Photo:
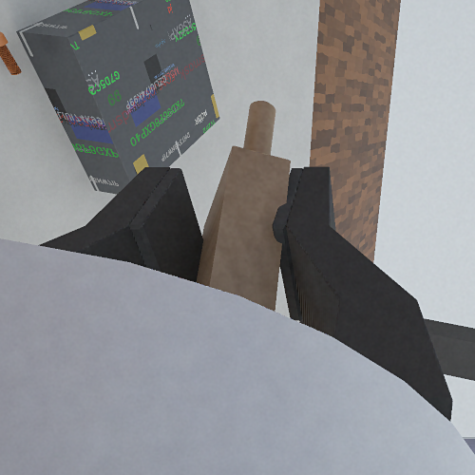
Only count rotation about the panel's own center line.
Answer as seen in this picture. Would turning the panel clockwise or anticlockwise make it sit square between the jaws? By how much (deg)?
27 degrees anticlockwise

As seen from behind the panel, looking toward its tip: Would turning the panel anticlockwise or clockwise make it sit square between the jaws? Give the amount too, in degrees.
27 degrees anticlockwise
